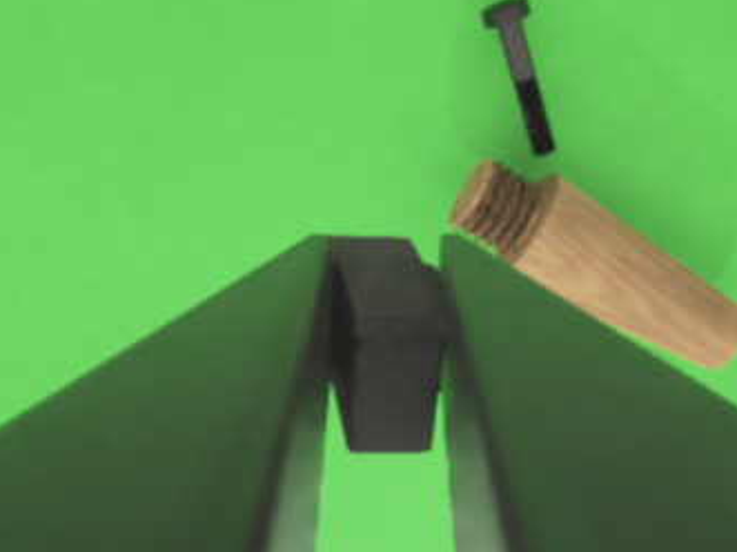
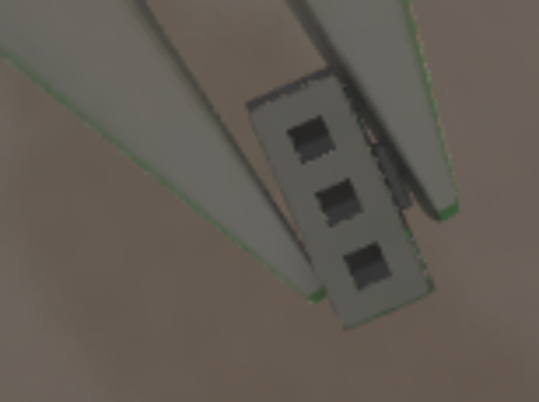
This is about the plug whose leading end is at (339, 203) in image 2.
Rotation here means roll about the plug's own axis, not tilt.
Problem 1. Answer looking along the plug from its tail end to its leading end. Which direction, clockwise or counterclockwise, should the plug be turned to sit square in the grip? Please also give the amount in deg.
9° clockwise
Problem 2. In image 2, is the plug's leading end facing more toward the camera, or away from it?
toward
